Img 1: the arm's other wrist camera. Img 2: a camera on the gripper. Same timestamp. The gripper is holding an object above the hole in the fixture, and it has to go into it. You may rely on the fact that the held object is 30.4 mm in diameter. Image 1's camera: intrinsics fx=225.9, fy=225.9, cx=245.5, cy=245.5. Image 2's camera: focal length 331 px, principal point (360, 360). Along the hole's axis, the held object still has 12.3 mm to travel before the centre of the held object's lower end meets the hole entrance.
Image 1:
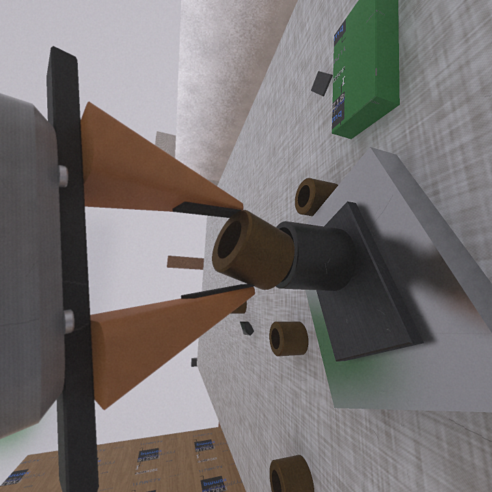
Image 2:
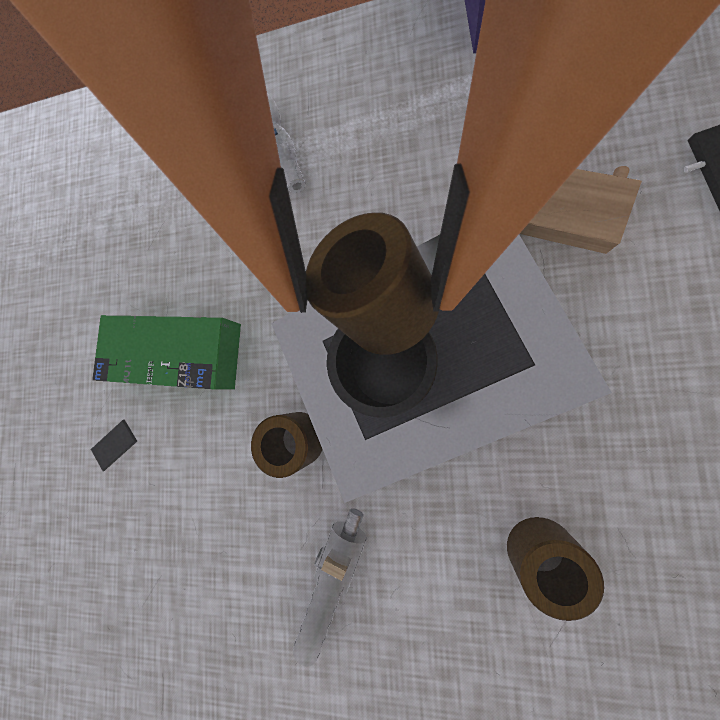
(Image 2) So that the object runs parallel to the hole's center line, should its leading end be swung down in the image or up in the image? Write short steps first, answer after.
Leading end at (391, 309)
20 mm back along its center line: (362, 274)
If it were straight, that would be at (382, 290)
The difference has a component of 19.4 px up in the image
At about 3.76 px/mm, that's 19.4 / 3.76 = 5.2 mm
Its tail end leans asin(5.2 / 20) = 15° that way, so its leading end points down in the image
Final answer: Up

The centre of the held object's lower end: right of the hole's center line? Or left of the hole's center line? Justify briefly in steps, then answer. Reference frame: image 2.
Leading end at (391, 309), hole at (379, 360)
Gap along the axis ≈ 12.3 mm
Pushed straight in, it lands at (396, 317)
Its miss has a component of 16.4 px right
Scale that way ≈ 2.85 px/mm
Offset = 16.4 / 2.85 = 5.8 mm
Final answer: Right

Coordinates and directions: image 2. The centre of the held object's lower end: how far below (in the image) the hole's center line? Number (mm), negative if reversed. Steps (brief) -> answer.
Leading end at (391, 309), hole at (379, 360)
Gap along the axis ≈ 12.3 mm
Pushed straight in, it lands at (396, 317)
Its miss has a component of 42.4 px up in the image
Scale that way ≈ 2.83 px/mm
Offset = 42.4 / 2.83 = 15.0 mm
Final answer: -15.0

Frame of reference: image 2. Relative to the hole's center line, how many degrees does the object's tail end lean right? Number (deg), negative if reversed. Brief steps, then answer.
Leading end at (391, 309)
20 mm back along its center line: (362, 274)
If it were straight, that would be at (382, 290)
The difference has a component of 20.6 px left
At about 3.81 px/mm, that's 20.6 / 3.81 = 5.4 mm
Its tail end leans asin(5.4 / 20) = 16° that way, so its leading end points right
Final answer: -16
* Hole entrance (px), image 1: (280, 254)
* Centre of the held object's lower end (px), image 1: (271, 260)
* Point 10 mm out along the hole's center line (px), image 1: (264, 253)
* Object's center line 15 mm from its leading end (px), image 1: (248, 248)
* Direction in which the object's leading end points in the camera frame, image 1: [0.79, 0.39, 0.47]
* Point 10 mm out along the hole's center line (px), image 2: (375, 357)
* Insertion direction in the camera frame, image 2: [0.21, 0.09, 0.97]
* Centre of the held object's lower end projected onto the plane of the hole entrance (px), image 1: (293, 262)

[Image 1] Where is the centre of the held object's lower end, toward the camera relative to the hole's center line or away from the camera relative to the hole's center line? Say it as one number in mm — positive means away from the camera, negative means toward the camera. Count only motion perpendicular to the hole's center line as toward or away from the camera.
-15.6

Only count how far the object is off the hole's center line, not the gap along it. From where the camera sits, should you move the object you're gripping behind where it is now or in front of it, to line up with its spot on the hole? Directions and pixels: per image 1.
Behind

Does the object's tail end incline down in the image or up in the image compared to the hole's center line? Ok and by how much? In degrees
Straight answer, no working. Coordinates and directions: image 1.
18 degrees up

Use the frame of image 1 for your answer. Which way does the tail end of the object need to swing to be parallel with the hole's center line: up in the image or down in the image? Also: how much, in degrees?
18 degrees down
